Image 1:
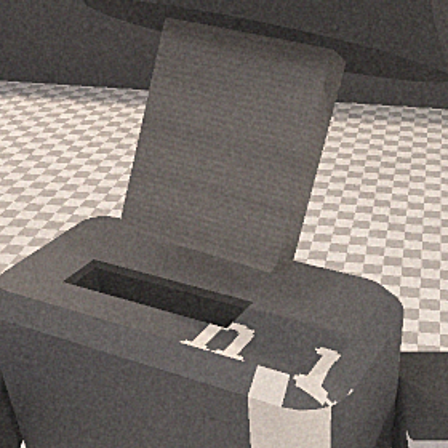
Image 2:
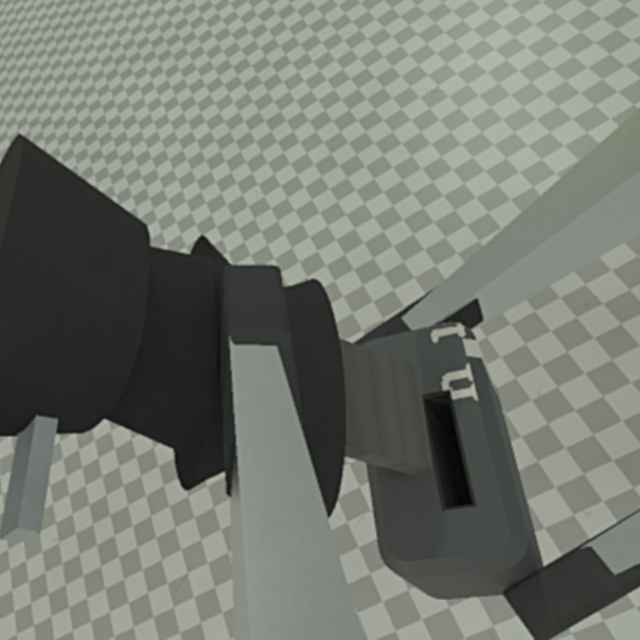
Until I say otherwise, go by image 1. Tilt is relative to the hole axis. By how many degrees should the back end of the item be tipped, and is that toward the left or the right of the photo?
20.1°, toward the left.
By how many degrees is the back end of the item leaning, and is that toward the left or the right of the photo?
20.1°, toward the right.
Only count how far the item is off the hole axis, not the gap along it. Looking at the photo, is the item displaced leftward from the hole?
No
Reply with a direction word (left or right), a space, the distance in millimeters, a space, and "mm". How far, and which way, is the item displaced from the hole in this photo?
right 5.4 mm
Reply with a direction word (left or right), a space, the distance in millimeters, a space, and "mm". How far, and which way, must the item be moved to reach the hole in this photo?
left 5.4 mm
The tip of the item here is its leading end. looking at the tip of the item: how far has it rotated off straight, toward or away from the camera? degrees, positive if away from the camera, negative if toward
-25.0°
